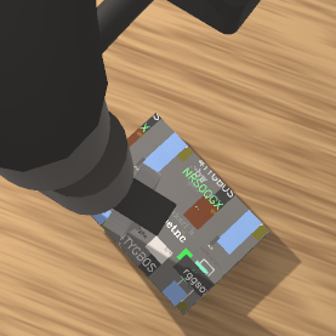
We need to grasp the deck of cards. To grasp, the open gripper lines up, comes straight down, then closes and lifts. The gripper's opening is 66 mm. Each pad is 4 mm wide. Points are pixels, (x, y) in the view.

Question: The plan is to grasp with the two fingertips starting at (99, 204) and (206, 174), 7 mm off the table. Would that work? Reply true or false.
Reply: false
